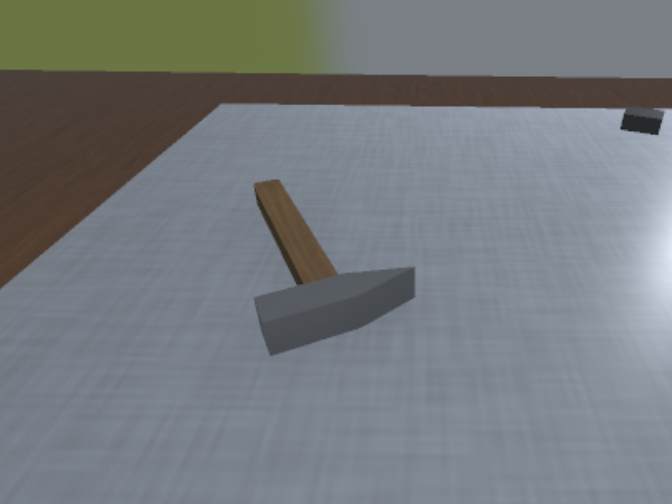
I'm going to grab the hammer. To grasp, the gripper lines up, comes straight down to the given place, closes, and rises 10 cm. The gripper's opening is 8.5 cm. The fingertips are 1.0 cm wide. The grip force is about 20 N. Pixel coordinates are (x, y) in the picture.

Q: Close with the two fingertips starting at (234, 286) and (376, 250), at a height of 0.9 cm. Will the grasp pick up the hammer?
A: Yes.
